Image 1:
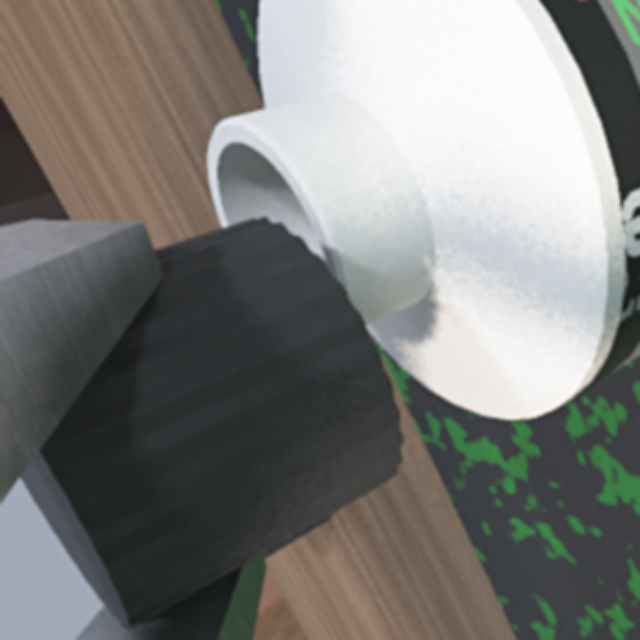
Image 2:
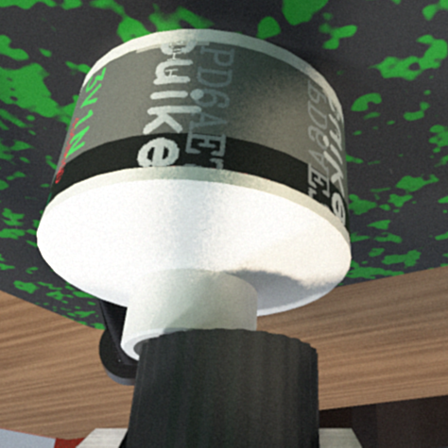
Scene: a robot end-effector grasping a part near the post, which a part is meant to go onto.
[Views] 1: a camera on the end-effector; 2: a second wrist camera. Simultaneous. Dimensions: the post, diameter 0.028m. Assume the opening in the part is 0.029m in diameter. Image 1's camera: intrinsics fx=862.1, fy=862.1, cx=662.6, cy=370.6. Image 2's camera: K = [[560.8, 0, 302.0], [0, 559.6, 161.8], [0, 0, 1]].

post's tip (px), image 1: (272, 237)
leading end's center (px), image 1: (316, 356)
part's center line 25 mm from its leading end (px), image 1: (84, 459)
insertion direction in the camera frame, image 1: [0.64, -0.43, 0.64]
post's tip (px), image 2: (188, 352)
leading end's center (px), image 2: (230, 354)
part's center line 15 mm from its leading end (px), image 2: (224, 440)
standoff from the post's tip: 4 mm
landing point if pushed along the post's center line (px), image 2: (231, 335)
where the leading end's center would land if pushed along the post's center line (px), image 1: (344, 343)
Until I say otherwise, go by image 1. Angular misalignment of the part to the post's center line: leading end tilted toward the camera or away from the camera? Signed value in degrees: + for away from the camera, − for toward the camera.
-1.9
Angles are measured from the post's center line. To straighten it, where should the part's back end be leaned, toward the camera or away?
It should be leaned toward the camera.
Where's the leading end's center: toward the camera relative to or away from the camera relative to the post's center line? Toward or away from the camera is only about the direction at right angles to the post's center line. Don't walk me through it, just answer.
toward
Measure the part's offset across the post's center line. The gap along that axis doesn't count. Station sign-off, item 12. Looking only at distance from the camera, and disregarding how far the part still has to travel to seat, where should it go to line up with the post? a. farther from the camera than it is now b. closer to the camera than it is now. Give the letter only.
a
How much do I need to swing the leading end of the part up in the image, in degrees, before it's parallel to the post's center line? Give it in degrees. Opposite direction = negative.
1.0
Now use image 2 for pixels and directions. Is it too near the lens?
Yes
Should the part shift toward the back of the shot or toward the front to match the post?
Toward the back
